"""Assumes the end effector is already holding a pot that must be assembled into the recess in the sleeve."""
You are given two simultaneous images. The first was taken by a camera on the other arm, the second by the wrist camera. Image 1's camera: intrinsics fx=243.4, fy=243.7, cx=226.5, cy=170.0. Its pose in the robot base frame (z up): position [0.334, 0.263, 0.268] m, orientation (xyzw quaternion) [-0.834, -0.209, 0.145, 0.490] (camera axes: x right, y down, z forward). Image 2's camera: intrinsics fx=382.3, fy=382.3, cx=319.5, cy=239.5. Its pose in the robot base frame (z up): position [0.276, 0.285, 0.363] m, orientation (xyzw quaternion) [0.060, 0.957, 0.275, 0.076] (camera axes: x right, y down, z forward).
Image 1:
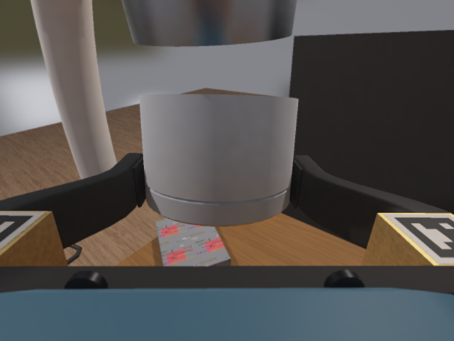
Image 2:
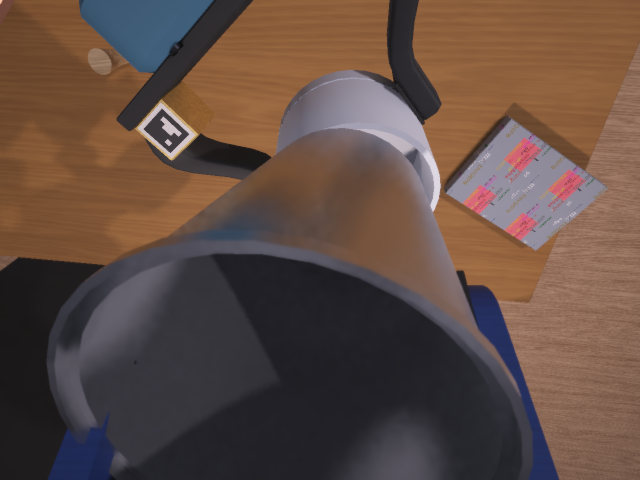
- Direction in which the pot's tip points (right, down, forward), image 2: [0.16, -0.47, 0.87]
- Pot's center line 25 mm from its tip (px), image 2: (327, 258)
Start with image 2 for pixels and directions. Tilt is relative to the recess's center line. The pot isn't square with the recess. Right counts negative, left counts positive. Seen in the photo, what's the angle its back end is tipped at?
8°
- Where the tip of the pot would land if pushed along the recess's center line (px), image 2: (338, 175)
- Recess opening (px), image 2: (354, 199)
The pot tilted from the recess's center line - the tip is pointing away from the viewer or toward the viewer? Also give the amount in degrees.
18° away
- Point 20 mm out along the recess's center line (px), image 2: (358, 243)
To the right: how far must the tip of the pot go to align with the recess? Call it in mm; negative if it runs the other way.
4.6
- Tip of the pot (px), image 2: (340, 212)
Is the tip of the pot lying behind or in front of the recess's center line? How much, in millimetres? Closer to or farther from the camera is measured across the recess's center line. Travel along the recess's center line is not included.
10.5 mm in front
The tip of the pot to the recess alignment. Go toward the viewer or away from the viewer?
Away
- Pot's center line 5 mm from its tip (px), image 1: (211, 16)
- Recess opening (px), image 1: (219, 98)
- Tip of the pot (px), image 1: (213, 36)
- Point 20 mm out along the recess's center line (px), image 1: (220, 37)
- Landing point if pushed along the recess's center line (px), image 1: (212, 96)
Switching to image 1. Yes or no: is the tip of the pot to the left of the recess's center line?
Yes
